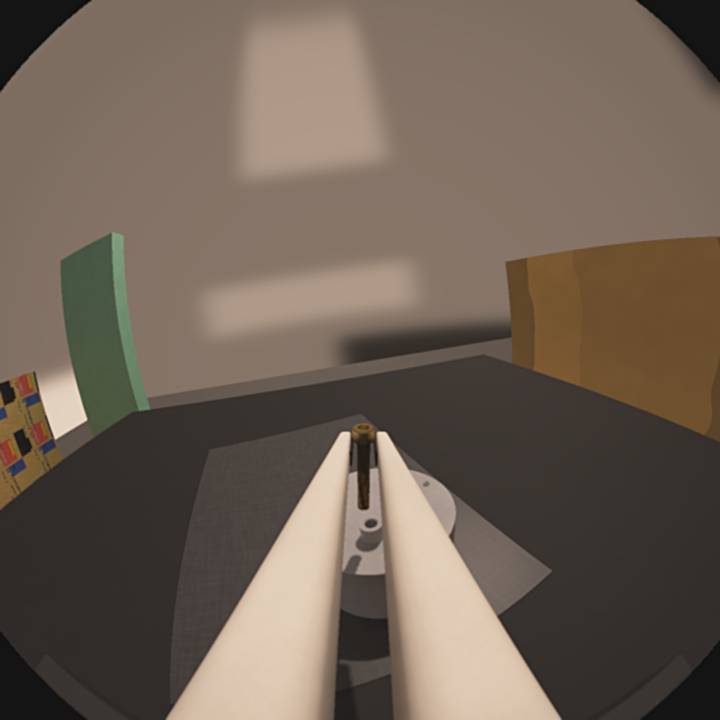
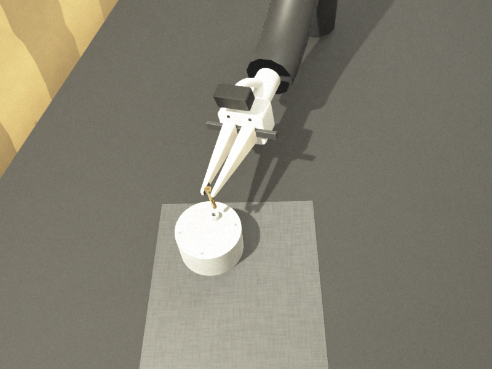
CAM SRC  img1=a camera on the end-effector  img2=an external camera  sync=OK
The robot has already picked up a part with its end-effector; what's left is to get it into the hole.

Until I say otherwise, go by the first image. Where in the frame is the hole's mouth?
[370, 523]
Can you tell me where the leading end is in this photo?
[363, 507]
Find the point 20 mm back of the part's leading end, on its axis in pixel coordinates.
[363, 474]
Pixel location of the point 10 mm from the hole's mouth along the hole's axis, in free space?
[368, 509]
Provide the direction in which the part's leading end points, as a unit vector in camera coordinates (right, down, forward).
[0.00, 0.98, 0.20]
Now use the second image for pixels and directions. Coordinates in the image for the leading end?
[214, 207]
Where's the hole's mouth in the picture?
[214, 214]
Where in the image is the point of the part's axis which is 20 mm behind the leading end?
[211, 198]
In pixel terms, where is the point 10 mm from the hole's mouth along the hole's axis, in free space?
[213, 210]
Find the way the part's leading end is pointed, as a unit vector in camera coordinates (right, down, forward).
[0.18, 0.62, 0.77]
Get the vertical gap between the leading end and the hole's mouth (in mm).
14.3
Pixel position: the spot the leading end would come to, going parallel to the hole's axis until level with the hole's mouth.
[216, 212]
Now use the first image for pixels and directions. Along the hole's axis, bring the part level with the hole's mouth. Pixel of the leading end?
[367, 526]
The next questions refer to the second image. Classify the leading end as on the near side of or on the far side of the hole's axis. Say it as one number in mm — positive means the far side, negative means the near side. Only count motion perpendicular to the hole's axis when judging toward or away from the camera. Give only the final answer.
1.2
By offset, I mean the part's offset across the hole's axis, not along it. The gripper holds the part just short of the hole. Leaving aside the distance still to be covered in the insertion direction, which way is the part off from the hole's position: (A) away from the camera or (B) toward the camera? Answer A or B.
A
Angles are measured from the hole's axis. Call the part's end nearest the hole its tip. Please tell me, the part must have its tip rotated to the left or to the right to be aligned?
To the left.
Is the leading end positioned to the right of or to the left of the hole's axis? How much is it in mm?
2.9 mm right
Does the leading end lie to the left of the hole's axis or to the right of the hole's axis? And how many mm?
2.9 mm right
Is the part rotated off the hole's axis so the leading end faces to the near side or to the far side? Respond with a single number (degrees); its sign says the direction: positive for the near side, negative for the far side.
4
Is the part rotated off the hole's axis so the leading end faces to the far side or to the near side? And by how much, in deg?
4 degrees to the near side
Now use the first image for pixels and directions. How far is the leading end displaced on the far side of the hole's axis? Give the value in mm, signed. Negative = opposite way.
-2.4
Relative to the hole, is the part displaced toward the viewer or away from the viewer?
Toward the viewer
